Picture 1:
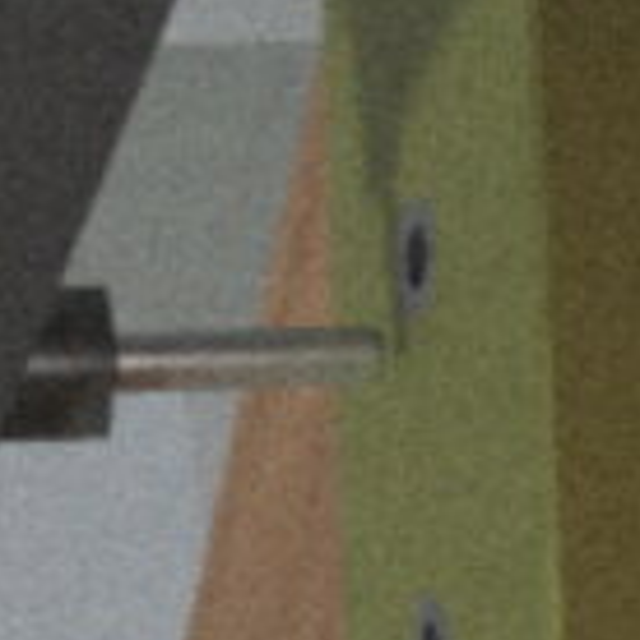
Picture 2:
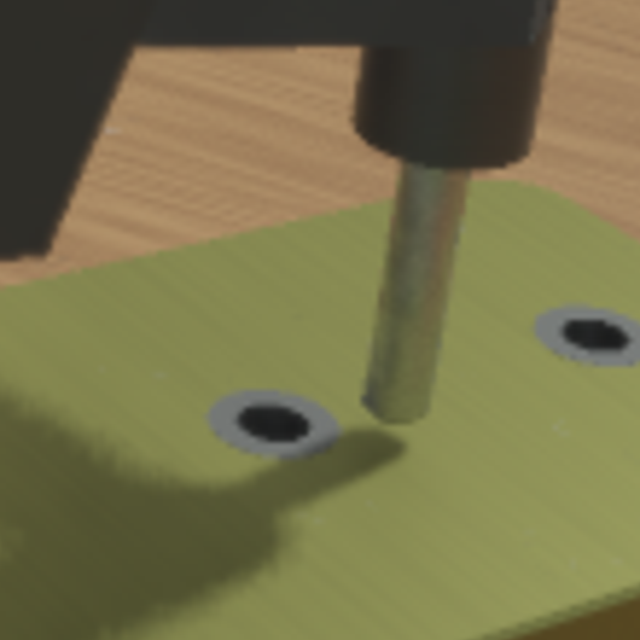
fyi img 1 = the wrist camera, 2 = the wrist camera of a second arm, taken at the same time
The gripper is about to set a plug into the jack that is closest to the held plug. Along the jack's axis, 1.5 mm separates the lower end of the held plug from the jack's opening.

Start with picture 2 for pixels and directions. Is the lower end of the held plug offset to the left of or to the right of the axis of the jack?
Right
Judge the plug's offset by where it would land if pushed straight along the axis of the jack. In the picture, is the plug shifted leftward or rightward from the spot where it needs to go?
It's shifted rightward.
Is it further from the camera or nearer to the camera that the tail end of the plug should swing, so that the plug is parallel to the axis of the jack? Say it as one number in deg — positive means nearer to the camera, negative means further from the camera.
0
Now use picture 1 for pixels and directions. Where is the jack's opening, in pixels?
x=417, y=256
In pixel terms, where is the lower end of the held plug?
x=379, y=355
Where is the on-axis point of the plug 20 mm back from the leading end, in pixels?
x=75, y=363
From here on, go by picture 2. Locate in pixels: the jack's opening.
x=273, y=423
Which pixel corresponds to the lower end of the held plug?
x=394, y=413
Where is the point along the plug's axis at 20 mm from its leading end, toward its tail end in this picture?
x=447, y=98
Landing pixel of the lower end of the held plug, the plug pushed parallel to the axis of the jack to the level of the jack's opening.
x=390, y=435
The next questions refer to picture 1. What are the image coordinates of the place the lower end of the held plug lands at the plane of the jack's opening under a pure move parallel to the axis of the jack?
x=402, y=354
